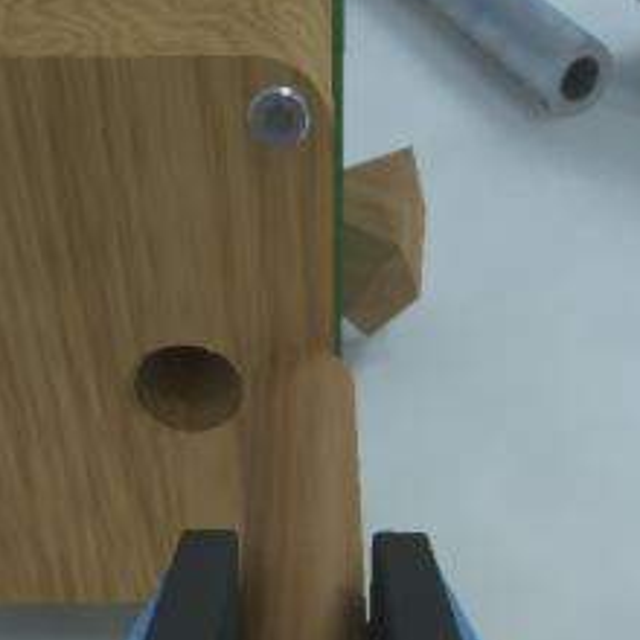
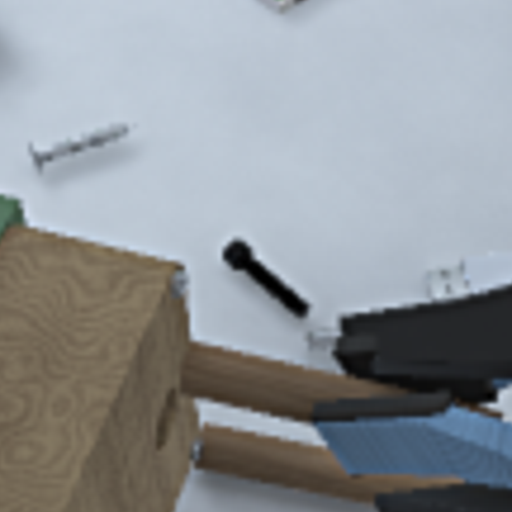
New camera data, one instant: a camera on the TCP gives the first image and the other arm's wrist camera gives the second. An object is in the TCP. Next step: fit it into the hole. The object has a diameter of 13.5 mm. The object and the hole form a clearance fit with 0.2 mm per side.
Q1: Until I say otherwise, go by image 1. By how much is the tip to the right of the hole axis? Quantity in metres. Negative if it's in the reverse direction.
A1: 0.0144
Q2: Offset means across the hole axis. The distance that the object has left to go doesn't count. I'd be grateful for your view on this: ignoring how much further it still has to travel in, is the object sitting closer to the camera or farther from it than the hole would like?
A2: closer
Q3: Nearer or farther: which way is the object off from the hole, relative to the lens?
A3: Nearer
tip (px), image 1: (301,390)
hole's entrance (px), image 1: (188,395)
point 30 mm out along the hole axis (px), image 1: (168,569)
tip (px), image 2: (188,368)
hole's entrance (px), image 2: (167,418)
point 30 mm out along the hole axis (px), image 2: (288,449)
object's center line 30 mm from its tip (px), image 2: (307,395)
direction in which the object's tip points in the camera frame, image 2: [-0.97, -0.22, 0.12]
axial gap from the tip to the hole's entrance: 0.0003 m
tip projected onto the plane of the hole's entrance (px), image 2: (187,367)
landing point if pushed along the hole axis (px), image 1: (301,389)
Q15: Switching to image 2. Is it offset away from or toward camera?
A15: Away
